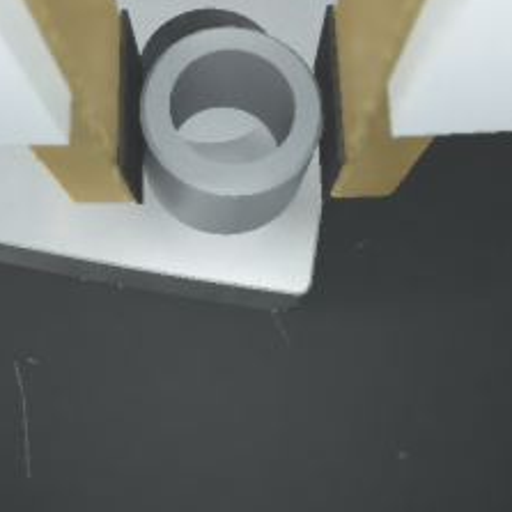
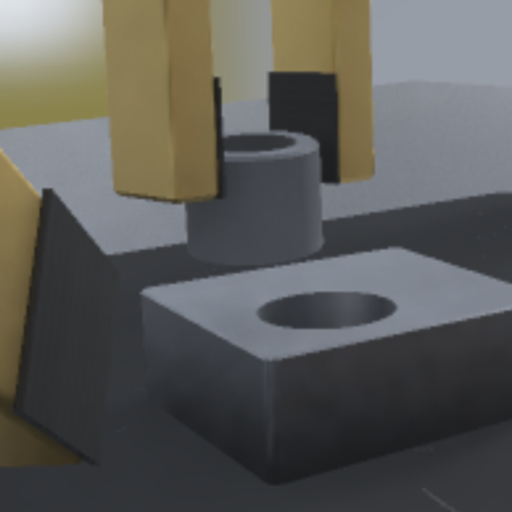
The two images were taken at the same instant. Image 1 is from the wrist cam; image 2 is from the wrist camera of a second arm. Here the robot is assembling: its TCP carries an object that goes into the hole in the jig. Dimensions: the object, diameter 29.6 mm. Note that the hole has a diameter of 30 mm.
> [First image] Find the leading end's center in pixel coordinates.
(224, 157)
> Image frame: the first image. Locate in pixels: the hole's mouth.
(210, 73)
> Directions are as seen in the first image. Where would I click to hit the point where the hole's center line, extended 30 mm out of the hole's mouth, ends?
(211, 4)
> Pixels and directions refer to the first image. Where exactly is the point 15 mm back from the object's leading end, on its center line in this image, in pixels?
(229, 125)
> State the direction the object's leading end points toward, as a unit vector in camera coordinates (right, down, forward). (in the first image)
[-0.08, 0.48, 0.87]
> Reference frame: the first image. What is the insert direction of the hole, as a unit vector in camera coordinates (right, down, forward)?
[-0.04, 0.43, 0.90]
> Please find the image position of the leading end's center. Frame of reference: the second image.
(256, 245)
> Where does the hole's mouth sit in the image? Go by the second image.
(327, 309)
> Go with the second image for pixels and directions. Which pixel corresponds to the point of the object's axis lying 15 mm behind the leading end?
(252, 180)
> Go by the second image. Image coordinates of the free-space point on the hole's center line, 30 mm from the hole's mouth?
(322, 171)
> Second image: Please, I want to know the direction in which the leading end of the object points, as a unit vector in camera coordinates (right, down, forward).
[-0.01, 0.96, 0.26]
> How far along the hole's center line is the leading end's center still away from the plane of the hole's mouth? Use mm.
11.1 mm
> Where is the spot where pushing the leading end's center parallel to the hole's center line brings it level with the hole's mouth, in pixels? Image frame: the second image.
(258, 294)
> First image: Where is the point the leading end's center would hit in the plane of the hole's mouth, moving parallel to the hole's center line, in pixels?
(223, 174)
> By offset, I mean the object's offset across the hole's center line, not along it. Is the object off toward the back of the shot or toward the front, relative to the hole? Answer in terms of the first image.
Toward the front
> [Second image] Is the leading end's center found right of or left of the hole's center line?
Left
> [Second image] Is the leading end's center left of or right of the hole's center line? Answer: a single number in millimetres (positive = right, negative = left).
-14.9
